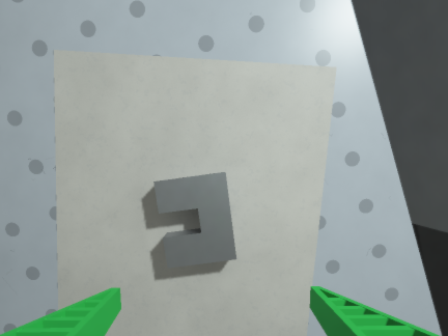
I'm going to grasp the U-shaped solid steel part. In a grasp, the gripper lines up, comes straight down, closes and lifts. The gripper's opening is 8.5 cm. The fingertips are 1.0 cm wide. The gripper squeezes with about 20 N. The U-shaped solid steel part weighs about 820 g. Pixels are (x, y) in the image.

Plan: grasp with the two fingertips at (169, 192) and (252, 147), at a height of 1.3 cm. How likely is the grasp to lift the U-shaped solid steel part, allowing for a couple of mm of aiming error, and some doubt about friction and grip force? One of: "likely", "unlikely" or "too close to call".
unlikely
